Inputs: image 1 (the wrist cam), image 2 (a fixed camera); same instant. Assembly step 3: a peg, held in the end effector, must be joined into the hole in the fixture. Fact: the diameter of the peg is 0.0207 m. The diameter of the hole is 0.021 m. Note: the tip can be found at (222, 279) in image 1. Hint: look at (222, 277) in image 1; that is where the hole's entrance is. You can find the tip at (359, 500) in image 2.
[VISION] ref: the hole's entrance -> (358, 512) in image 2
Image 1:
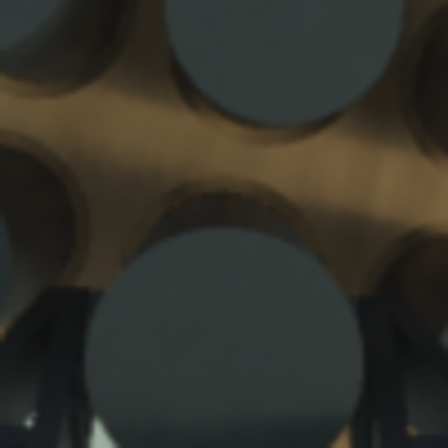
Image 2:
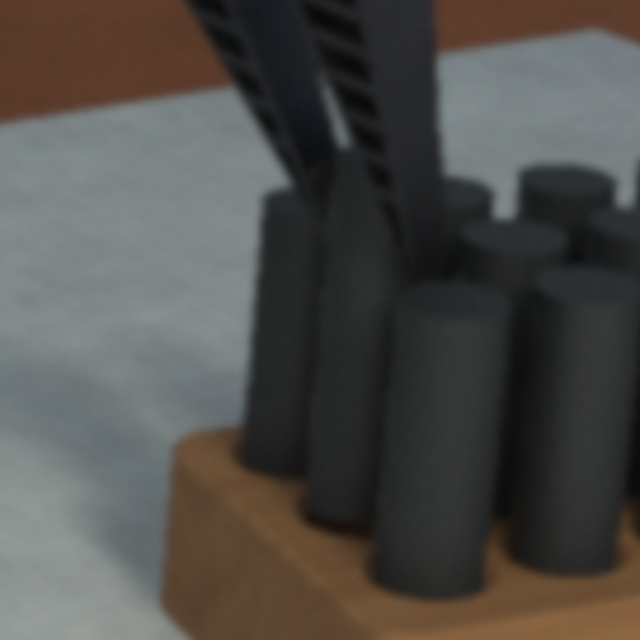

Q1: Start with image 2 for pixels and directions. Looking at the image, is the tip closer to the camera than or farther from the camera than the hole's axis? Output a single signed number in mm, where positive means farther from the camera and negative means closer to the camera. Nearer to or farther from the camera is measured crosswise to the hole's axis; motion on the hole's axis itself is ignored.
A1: 0.0

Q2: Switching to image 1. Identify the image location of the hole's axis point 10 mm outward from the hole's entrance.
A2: (222, 284)

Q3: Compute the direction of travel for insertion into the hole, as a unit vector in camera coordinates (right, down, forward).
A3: [0.00, 0.19, 0.98]

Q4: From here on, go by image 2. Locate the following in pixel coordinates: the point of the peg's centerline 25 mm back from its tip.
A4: (370, 376)

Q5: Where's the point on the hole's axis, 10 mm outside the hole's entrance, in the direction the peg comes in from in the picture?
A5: (362, 463)

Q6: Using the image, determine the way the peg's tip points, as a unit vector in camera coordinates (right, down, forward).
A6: [-0.11, 0.98, 0.16]

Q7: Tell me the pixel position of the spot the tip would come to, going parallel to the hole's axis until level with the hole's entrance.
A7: (357, 512)

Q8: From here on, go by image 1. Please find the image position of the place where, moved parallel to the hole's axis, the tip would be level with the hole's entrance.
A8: (222, 277)

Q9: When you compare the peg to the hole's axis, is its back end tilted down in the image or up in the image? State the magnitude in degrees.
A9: 0.2° down
